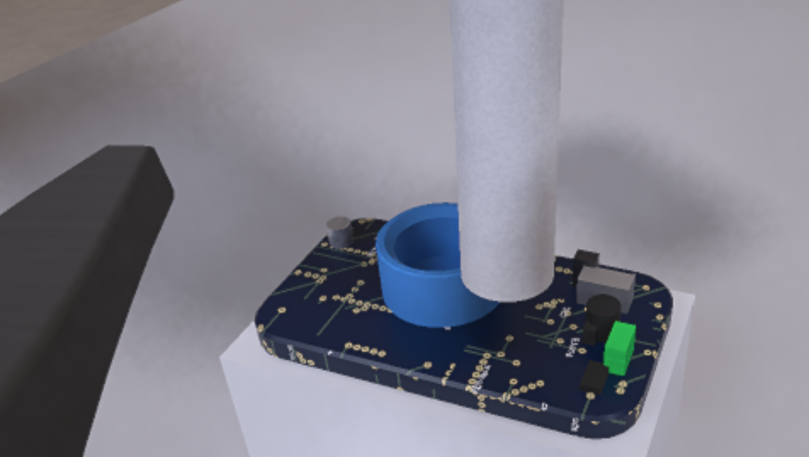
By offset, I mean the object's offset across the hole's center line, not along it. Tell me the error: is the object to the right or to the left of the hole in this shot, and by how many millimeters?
To the right, 13 millimeters
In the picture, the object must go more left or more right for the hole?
More left
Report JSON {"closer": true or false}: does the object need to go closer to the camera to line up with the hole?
{"closer": false}
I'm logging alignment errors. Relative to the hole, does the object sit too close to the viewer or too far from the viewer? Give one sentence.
It sits too close to the viewer.
